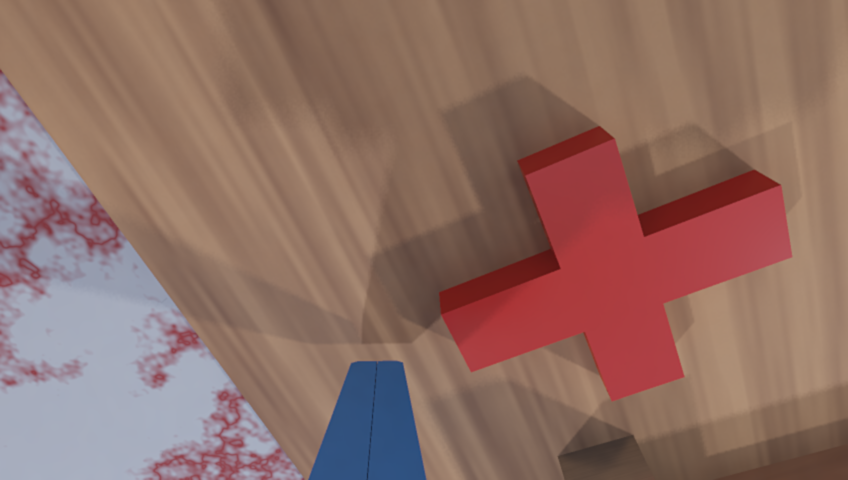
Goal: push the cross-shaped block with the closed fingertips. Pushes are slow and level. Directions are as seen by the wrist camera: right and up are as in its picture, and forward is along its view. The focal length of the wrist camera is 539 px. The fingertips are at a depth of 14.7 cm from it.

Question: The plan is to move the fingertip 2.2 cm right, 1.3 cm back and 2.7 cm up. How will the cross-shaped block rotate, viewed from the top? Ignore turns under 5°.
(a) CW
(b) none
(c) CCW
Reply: a
